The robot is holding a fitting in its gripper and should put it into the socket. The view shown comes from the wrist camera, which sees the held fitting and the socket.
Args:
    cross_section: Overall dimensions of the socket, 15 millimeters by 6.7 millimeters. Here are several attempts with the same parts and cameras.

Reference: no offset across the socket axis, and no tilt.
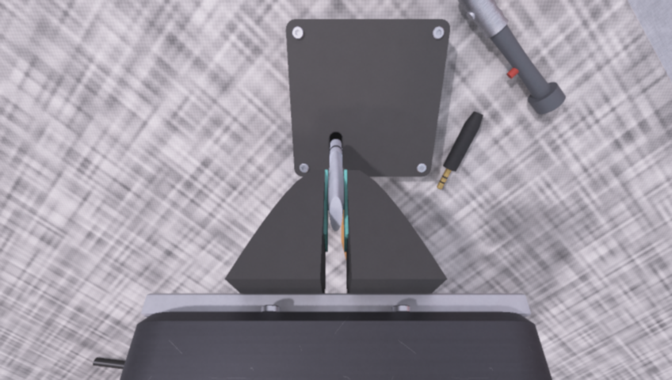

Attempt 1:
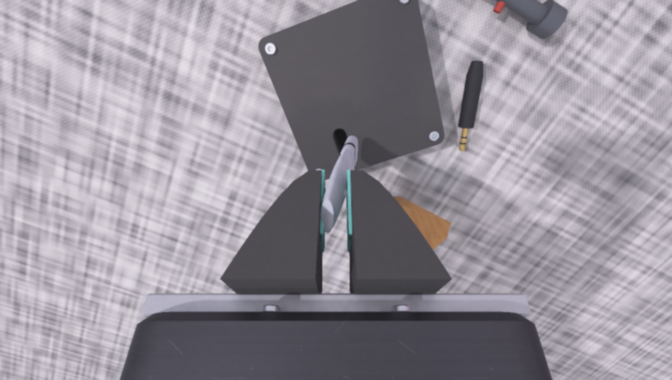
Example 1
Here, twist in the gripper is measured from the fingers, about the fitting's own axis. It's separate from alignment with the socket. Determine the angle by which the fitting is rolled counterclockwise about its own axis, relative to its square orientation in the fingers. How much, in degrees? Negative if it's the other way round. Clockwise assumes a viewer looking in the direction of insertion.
0
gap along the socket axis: 11.2 mm

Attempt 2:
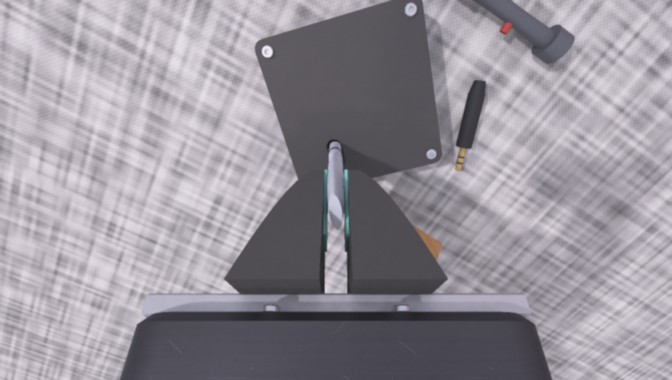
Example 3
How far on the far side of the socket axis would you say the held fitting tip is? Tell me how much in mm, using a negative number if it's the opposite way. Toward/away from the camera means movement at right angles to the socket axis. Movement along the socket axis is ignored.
-0.5
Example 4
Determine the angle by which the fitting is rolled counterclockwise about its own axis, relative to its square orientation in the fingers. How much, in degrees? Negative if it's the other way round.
8
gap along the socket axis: 2.0 mm
